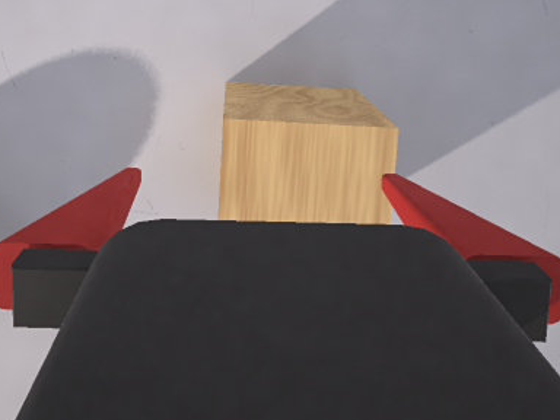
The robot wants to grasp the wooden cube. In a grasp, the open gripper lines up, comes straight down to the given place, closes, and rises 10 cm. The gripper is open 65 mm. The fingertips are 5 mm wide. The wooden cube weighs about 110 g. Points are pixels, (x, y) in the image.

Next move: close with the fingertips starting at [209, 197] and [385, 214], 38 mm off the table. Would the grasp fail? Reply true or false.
false
